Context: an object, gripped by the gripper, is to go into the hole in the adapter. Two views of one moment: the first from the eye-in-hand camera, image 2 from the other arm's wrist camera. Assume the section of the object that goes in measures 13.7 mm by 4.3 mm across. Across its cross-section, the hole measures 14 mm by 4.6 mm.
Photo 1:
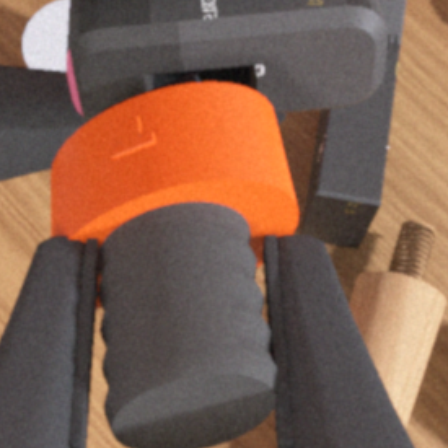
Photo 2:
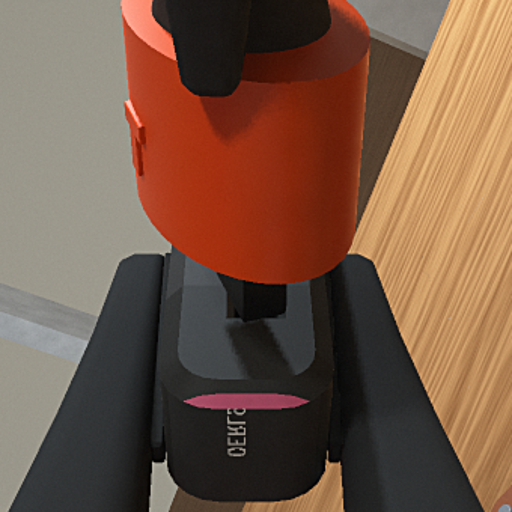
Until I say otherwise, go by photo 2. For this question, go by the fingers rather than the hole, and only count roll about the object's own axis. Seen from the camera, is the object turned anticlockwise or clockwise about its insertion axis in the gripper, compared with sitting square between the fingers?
Anticlockwise
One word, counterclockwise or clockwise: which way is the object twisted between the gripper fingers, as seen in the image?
counterclockwise
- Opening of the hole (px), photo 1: (201, 86)
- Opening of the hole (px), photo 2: (255, 272)
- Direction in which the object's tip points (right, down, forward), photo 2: [0.00, 0.81, 0.59]
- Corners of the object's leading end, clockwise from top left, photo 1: (105, 108), (193, 72), (205, 93), (119, 128)
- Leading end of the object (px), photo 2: (241, 280)
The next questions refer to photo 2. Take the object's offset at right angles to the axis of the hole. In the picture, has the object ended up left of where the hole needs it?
Yes
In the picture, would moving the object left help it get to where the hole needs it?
No
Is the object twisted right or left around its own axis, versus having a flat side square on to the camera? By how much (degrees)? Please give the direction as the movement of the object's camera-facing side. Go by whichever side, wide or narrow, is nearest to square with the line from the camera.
18° right
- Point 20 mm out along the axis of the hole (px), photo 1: (211, 186)
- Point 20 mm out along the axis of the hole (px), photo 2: (257, 106)
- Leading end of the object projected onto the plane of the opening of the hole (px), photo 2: (242, 310)
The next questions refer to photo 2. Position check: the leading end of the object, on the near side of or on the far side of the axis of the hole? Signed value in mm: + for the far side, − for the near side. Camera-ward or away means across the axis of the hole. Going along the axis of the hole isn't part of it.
-6
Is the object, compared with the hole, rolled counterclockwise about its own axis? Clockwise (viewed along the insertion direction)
Yes
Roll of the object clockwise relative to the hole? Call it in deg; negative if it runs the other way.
-19
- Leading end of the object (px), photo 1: (155, 100)
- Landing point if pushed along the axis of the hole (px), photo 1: (154, 82)
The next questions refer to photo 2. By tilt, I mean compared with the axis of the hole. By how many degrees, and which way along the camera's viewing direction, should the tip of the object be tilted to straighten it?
3° away from the camera
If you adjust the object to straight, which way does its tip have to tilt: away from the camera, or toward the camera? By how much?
Away from the camera, 3 degrees
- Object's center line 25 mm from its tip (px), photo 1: (171, 233)
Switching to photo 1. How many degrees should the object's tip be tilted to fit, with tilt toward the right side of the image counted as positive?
3°
